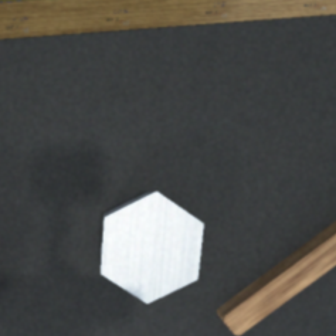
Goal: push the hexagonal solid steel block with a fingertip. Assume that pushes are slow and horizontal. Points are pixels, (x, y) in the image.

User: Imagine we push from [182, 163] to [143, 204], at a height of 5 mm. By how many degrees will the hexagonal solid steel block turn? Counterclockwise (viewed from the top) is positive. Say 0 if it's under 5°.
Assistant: 25
